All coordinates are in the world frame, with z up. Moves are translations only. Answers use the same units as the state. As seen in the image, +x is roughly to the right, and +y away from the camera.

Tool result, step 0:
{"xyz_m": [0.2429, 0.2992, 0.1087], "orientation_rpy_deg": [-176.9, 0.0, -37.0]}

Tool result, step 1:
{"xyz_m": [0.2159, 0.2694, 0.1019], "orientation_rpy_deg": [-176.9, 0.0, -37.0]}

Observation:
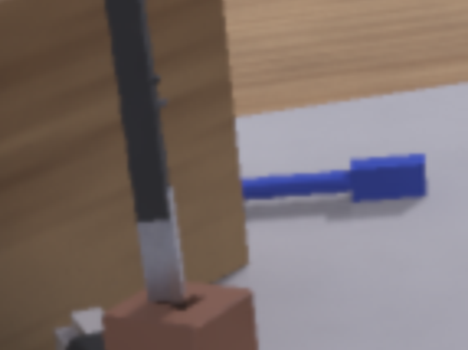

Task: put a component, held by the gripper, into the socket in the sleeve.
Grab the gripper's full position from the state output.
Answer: [0.2159, 0.2694, 0.1019]
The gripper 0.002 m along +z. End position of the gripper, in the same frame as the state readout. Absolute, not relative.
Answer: [0.2159, 0.2694, 0.1039]
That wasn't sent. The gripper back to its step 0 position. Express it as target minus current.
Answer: [0.0270, 0.0298, 0.0068]
